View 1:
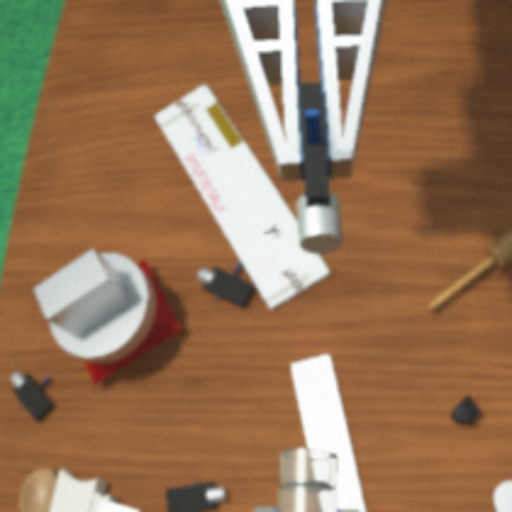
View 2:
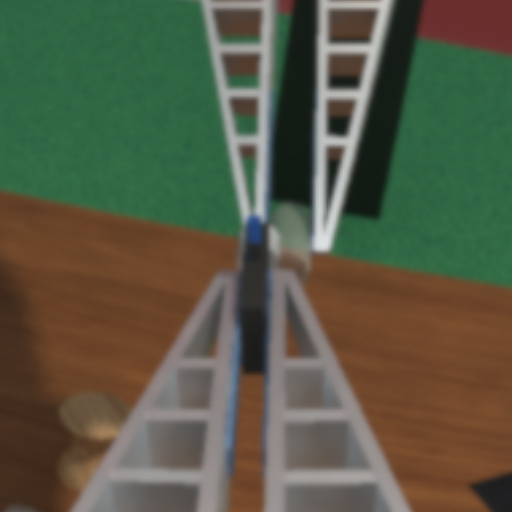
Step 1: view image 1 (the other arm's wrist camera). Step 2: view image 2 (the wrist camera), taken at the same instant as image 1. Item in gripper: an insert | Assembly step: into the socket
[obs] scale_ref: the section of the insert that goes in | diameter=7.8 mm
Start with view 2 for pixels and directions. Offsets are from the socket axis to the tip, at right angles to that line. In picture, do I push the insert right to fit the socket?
Yes
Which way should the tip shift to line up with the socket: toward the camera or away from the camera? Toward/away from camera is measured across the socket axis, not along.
away
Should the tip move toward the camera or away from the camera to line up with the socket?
away
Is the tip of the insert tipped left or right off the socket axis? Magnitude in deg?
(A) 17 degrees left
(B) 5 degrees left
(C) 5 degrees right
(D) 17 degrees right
B
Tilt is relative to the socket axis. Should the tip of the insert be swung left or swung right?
It should be swung right.
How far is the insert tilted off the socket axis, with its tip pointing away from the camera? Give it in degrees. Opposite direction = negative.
-3
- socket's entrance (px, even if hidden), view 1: [309, 454]
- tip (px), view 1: [320, 244]
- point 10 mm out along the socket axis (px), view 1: [310, 405]
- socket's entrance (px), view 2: [285, 273]
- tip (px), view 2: [259, 238]
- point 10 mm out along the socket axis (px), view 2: [281, 296]
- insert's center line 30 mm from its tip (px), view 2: [254, 335]
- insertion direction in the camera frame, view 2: [0.09, -0.40, 0.91]
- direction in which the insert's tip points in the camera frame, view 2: [0.02, -0.46, 0.89]
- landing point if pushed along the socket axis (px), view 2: [273, 169]
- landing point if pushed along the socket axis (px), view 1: [316, 422]
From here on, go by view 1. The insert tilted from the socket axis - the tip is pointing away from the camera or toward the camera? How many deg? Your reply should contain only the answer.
toward, 4 degrees
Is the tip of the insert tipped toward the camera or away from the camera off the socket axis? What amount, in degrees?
toward, 4 degrees
